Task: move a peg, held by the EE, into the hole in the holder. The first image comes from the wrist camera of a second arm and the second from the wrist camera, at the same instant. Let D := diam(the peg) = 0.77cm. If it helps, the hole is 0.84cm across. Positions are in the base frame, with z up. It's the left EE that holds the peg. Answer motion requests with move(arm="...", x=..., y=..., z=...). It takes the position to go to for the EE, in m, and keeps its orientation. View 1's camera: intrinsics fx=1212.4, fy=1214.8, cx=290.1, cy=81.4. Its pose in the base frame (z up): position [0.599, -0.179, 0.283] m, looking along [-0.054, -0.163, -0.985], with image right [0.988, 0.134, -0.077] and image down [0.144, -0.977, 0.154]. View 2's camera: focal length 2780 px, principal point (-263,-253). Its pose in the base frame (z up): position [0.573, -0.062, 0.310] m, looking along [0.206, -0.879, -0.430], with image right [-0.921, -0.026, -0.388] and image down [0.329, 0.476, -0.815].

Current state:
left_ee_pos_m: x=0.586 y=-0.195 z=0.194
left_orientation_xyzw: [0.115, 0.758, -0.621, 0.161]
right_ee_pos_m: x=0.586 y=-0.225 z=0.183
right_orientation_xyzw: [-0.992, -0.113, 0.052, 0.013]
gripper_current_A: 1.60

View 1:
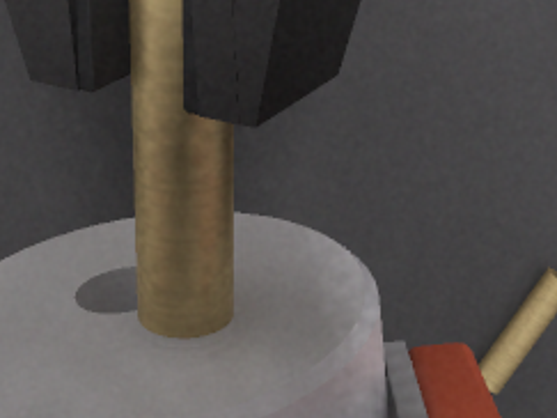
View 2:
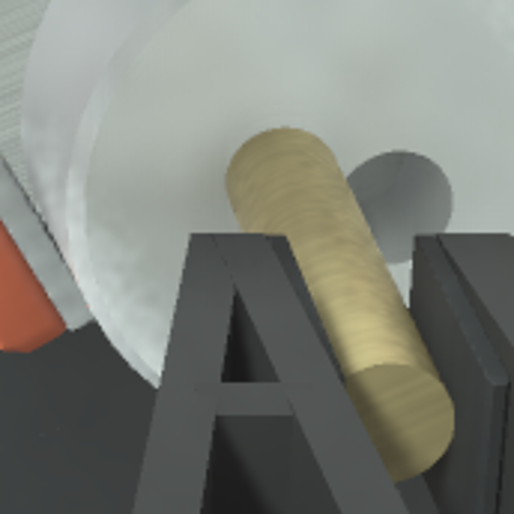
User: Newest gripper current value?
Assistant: 1.60 A
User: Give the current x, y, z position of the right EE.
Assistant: x=0.586 y=-0.225 z=0.183
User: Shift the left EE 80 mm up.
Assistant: move(arm="left", x=0.586, y=-0.195, z=0.274)
